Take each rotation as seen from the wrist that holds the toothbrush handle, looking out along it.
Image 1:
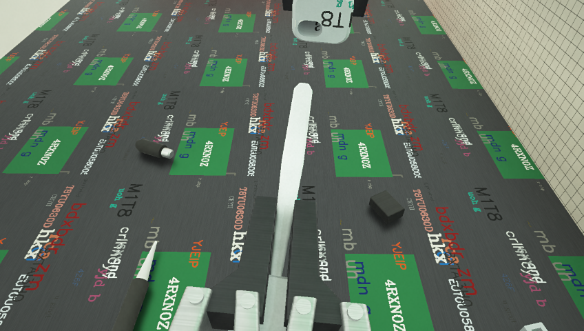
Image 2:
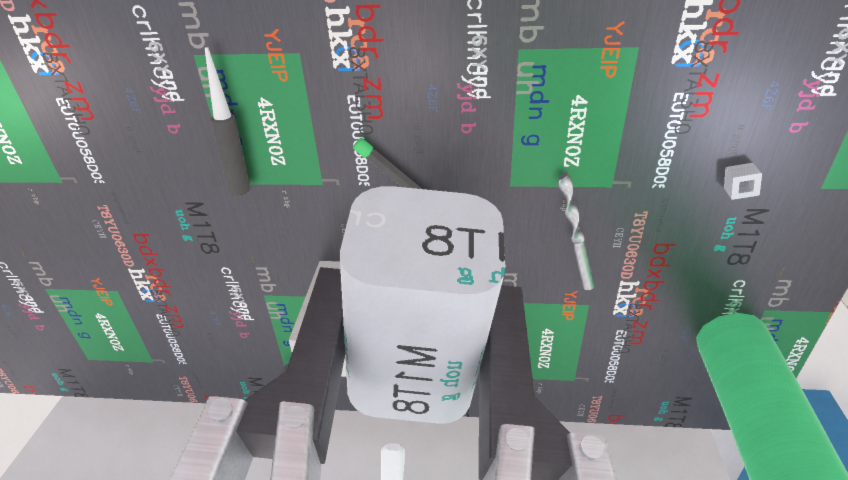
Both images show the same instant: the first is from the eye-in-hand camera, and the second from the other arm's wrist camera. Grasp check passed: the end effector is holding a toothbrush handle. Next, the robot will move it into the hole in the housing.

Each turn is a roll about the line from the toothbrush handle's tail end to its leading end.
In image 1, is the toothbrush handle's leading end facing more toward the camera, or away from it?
Away
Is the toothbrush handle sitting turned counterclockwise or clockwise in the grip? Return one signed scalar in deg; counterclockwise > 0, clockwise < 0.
0
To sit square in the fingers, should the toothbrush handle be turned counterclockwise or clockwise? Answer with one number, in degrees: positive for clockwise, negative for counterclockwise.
0
